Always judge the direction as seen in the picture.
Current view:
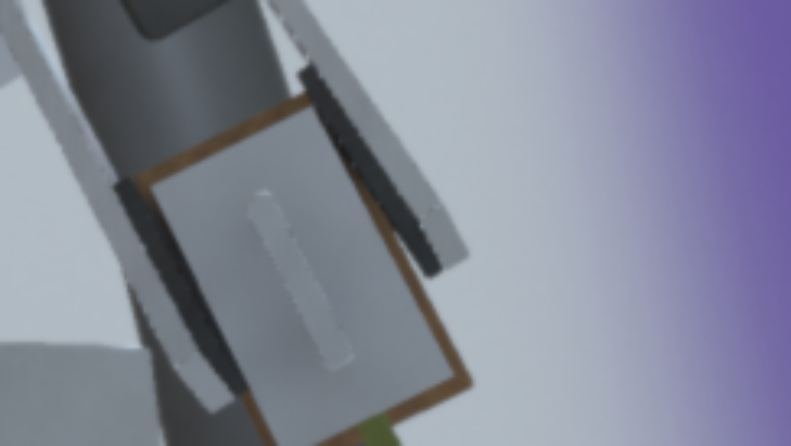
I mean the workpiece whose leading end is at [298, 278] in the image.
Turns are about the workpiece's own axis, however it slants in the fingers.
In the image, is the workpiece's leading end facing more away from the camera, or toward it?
toward

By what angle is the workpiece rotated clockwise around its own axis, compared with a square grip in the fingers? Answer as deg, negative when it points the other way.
+5
